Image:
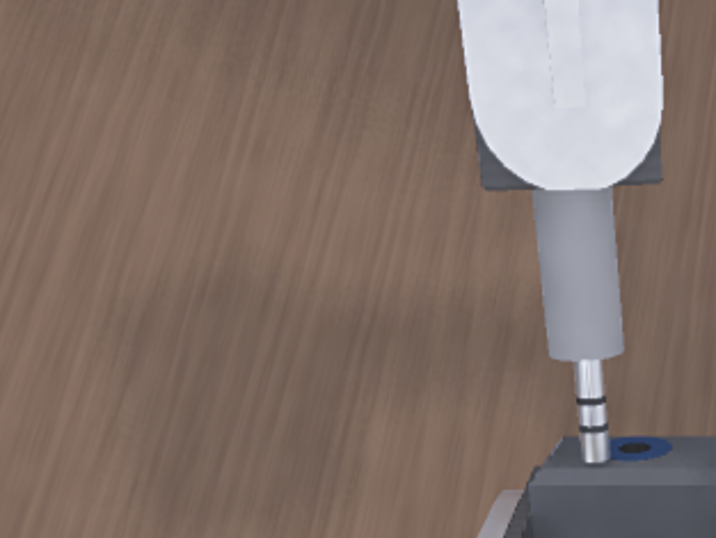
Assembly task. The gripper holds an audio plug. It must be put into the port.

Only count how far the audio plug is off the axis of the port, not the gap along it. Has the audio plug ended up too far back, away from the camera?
No
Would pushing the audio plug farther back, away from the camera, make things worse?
No
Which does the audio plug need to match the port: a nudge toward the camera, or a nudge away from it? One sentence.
It needs a nudge away from the camera.
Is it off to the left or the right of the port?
left
